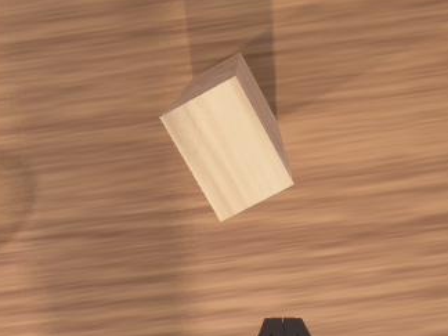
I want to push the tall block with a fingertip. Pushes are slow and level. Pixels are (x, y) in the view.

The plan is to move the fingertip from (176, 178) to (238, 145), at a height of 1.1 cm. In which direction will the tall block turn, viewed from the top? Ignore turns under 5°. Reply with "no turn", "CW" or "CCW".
CCW
